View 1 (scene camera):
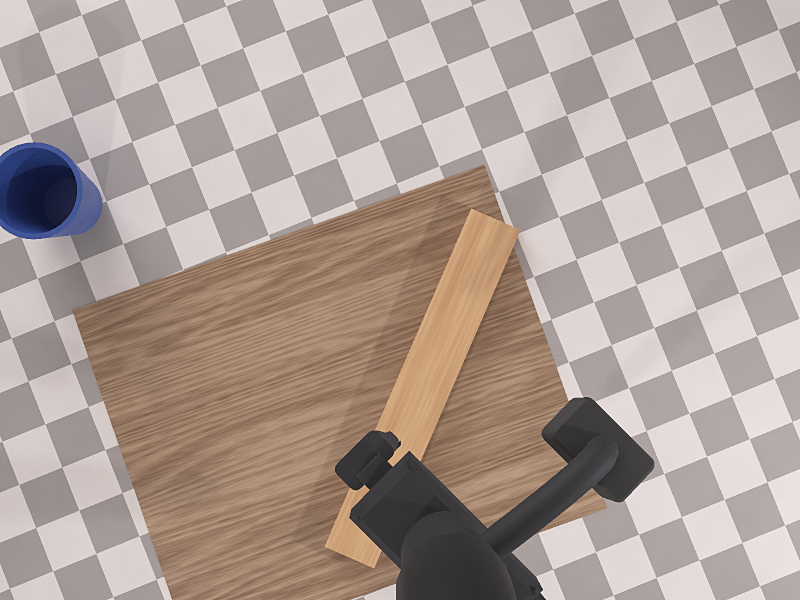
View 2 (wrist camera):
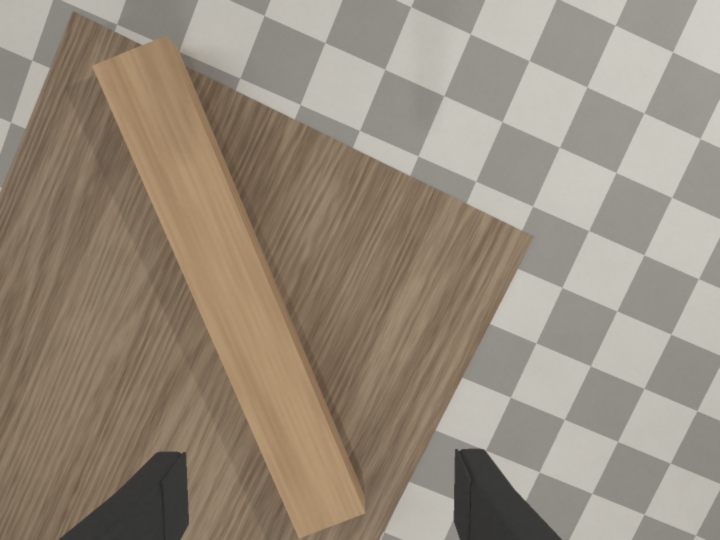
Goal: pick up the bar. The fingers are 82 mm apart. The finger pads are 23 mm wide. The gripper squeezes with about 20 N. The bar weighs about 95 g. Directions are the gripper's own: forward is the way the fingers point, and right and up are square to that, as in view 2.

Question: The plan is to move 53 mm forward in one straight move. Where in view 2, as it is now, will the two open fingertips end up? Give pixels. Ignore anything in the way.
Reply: (230, 417) and (427, 416)

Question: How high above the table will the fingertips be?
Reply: 62 mm

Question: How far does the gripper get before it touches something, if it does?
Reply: All the way

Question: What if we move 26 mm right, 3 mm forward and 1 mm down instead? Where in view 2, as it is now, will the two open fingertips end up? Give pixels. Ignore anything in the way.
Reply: (273, 485) and (533, 482)

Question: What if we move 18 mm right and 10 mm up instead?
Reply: (244, 457) and (512, 454)

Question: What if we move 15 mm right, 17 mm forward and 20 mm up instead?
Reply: (248, 405) and (490, 403)

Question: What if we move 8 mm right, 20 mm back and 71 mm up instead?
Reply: (182, 261) and (507, 260)
